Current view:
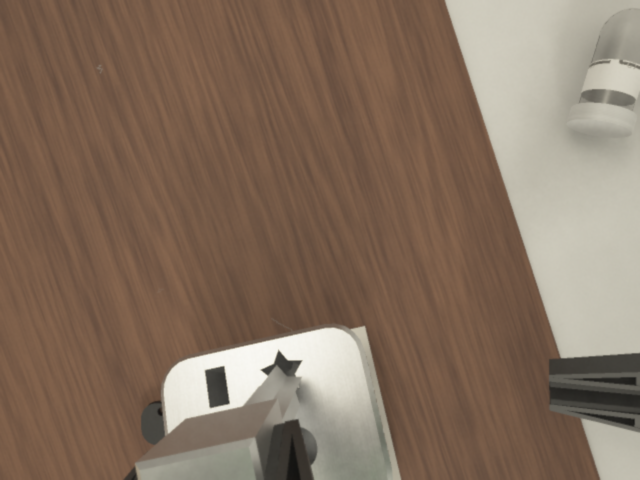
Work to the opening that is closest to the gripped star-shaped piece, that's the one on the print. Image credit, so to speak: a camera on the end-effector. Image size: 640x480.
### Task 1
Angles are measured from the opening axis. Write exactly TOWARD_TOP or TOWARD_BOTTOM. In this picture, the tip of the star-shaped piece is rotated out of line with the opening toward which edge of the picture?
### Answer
TOWARD_TOP
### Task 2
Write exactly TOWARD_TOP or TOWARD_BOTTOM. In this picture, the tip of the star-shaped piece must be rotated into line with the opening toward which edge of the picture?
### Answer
TOWARD_BOTTOM
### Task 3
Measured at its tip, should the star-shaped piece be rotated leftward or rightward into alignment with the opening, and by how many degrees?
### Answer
Rightward, 2°
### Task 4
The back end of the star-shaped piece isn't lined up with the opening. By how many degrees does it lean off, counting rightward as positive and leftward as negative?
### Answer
+2°
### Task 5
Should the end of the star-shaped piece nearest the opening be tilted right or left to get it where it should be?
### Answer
right
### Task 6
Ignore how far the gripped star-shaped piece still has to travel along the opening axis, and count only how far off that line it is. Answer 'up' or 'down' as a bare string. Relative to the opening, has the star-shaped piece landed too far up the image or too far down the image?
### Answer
down
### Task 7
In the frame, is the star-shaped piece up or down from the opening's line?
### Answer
It's down from the line in the frame.
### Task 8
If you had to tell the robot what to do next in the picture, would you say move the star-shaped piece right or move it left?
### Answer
I'd say move it left.
